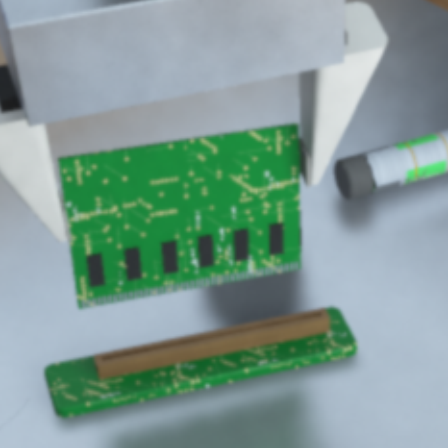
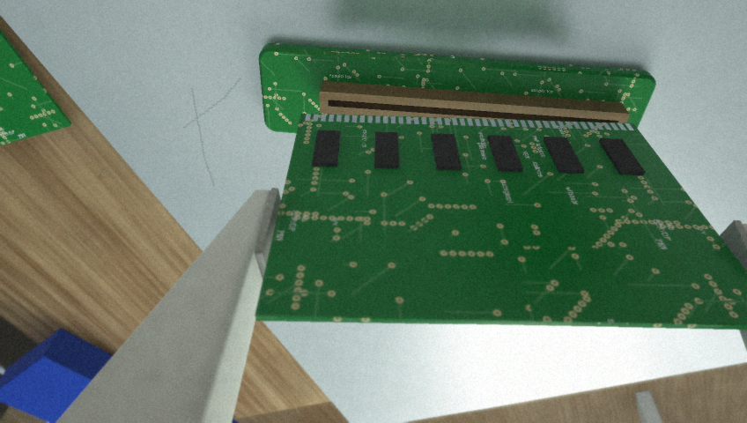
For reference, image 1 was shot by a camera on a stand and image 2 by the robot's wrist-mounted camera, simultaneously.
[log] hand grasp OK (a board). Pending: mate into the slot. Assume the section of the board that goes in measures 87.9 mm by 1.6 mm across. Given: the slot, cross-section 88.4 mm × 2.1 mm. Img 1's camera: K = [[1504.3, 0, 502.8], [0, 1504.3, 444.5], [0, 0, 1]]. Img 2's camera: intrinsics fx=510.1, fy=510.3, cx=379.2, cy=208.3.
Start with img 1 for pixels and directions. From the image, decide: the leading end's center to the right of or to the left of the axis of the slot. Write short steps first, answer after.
Leading end at [192, 287], slot at [214, 336]
Gap along the axis ≈ 19.3 mm
Pushed straight in, it lands at [196, 326]
Its miss has a component of 16.3 px to the left
Scale that way ≈ 2.56 px/mm
Offset = 16.3 / 2.56 = 6.4 mm
Answer: Left
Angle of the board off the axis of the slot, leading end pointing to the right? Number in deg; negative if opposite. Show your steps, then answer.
Leading end at [192, 287]
50 mm back along its center line: [184, 178]
If it were straight, that would be at [179, 179]
The difference has a component of 4.9 px to the right
At about 2.77 px/mm, that's 4.9 / 2.77 = 1.8 mm
Its tail end leans asin(1.8 / 50) = 2° that way, so its leading end points to the left
Answer: -2
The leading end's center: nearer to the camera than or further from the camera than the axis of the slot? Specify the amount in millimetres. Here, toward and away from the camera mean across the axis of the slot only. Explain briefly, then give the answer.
Img 1: leading end at [192, 287], slot at [214, 336]
Img 2: leading end at [468, 120], slot at [473, 113]
Let g be the gap along the axis, d the offset away from img 1's camera, and s the offset to the right in img 1
s ≈ -6.4 mm
In img 1 it looks 19.4 mm out along the axis: 0.78 g + 0.63 d = 19.4
In img 2 it looks 1.5 mm out along the axis: 0.5 g - 0.74 d + 0.45 s = 1.5
Solving: g = 19.2 mm, d = 7.0 mm
Answer: Further, 7.0 mm
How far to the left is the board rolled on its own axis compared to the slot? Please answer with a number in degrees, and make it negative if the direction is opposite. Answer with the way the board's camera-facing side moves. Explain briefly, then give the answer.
Across its leading end, its midline runs from [84, 307] to [294, 269]
Matched to the slot, that would run from [83, 305] to [295, 270]
So it's rolled about 2° to the right
Answer: -2
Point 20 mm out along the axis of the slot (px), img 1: [209, 295]
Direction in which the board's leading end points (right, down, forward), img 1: [-0.08, 0.73, 0.67]
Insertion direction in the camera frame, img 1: [-0.05, 0.73, 0.68]
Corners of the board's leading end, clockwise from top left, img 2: [309, 113], [625, 122], [623, 127], [309, 118]
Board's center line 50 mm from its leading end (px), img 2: [505, 254]
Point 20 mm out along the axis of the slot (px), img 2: [481, 149]
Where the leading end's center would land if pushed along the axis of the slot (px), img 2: [461, 87]
